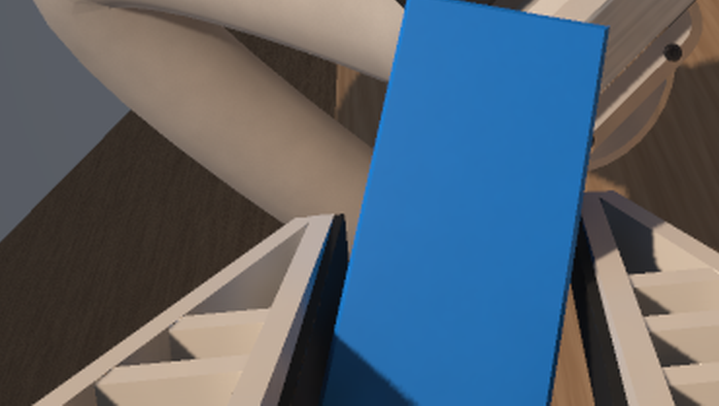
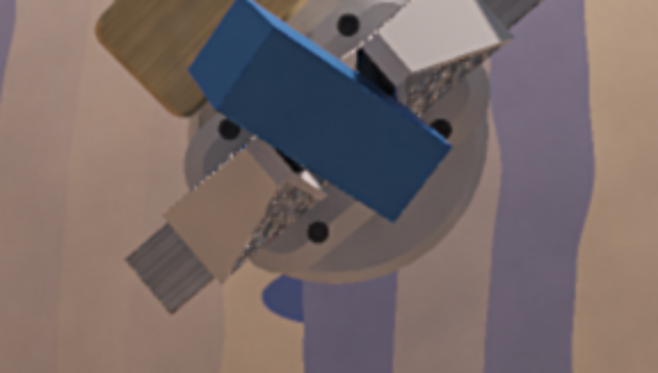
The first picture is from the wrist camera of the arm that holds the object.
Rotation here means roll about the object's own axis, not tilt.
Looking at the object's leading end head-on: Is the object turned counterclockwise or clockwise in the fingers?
counterclockwise
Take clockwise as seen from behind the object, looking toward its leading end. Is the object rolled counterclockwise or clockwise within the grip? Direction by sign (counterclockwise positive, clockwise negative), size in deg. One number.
-14.6
